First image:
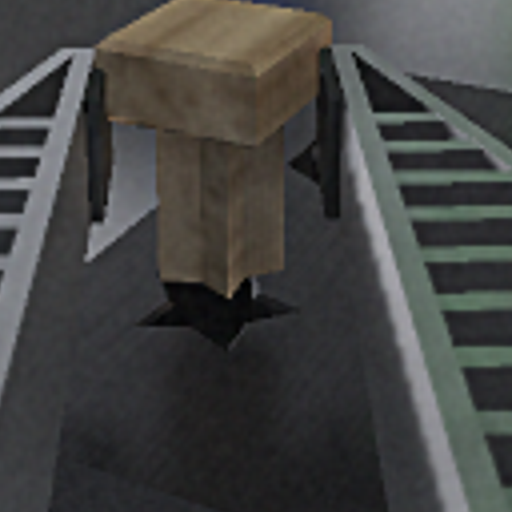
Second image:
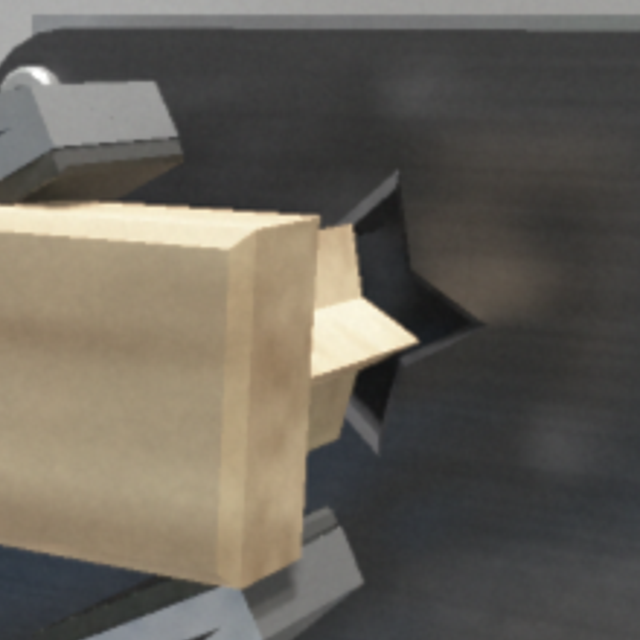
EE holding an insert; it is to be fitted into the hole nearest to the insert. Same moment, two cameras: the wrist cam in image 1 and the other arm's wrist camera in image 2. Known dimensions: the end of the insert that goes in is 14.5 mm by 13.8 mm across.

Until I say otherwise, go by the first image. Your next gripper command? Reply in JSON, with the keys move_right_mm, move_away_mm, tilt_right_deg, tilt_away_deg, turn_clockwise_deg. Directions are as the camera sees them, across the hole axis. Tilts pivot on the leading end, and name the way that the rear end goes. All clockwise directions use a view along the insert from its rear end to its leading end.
{"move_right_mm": -0.5, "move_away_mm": 0.3, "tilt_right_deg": 0, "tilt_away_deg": 0, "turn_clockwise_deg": 0}
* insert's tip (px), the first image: [219, 265]
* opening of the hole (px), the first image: [215, 303]
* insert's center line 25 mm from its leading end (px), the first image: [216, 64]
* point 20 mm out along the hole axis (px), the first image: [213, 149]
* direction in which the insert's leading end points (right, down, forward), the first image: [0.00, 0.94, 0.33]
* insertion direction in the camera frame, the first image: [0.00, 0.94, 0.33]
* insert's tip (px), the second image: [313, 330]
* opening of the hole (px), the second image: [345, 312]
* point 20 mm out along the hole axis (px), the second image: [211, 351]
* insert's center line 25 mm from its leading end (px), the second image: [126, 384]
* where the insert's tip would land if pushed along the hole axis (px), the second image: [345, 320]
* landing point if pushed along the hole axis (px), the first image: [219, 305]
